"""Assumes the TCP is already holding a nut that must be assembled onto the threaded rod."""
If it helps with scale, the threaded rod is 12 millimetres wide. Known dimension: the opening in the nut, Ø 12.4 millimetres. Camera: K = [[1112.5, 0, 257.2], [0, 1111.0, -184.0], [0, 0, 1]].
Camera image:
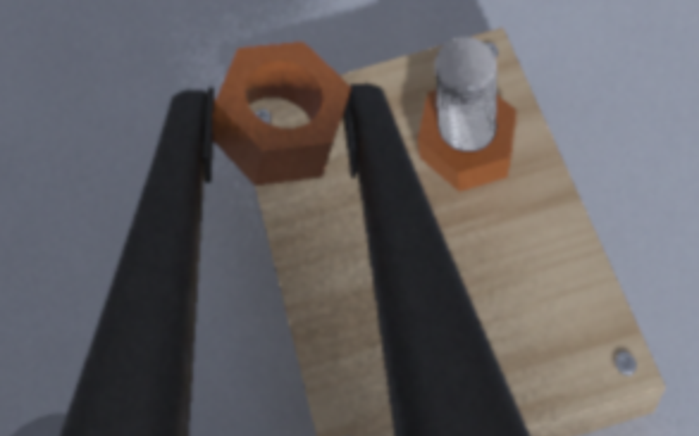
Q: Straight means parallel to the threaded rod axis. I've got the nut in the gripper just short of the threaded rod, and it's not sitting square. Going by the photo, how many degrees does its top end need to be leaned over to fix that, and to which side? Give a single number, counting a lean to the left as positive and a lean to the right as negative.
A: 16°
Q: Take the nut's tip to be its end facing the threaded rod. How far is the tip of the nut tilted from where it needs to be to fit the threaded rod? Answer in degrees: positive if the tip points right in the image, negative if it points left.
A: -16°
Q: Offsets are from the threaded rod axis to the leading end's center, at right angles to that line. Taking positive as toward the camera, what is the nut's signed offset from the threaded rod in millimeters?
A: +24 mm
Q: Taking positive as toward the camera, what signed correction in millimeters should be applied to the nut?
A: -24 mm
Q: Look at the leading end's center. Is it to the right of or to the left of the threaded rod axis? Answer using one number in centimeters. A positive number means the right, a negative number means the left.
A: -3.5
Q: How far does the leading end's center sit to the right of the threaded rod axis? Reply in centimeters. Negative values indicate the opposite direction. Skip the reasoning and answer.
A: -3.5
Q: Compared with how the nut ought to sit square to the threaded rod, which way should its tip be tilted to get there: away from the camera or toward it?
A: Away from the camera
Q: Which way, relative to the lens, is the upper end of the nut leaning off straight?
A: Away from the lens
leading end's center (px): (275, 130)
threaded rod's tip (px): (465, 62)
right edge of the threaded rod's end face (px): (495, 58)
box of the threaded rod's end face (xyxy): [436, 36, 495, 88]
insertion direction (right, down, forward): [0.15, 0.65, 0.74]
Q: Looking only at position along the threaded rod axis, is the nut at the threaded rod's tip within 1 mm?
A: no
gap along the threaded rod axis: 3.0 cm
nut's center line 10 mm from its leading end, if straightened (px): (266, 102)
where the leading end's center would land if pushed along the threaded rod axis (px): (298, 202)
